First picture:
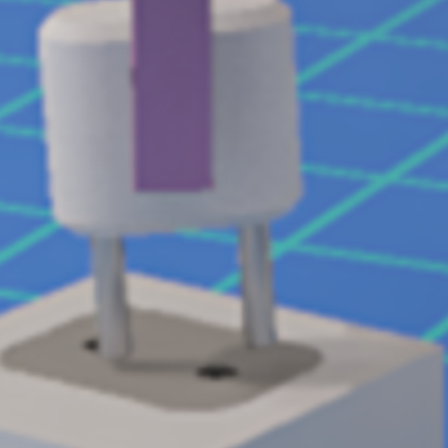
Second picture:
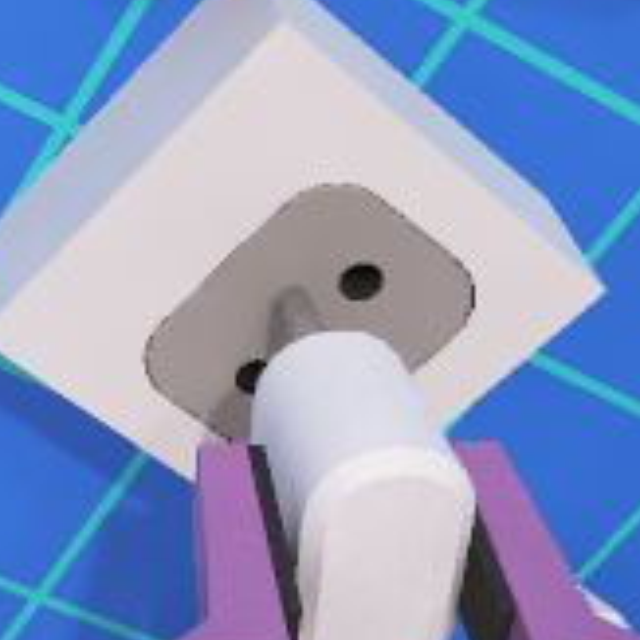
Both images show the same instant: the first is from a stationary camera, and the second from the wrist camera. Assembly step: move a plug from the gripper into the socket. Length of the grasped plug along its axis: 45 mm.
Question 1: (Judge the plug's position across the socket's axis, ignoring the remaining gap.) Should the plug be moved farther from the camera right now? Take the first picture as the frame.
Yes
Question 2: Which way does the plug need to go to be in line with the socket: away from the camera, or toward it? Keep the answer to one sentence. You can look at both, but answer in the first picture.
It needs to go away from the camera.
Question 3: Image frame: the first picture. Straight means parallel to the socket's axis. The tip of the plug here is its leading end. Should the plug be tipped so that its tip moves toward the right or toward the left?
Its tip should move toward the left.
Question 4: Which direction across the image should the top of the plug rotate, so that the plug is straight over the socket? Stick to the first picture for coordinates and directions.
Right
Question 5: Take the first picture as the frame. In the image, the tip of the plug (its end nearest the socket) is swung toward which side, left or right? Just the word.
right
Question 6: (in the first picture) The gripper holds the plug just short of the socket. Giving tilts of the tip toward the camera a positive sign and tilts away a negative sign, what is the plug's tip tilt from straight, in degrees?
+4°
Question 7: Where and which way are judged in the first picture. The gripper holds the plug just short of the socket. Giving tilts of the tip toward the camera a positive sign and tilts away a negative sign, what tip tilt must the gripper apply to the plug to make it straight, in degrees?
-4°
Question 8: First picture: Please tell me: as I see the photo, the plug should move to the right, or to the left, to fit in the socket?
To the left
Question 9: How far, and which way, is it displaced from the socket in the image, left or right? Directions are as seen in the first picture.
3.8 mm right
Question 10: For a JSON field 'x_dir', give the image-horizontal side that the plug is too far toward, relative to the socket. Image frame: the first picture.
right
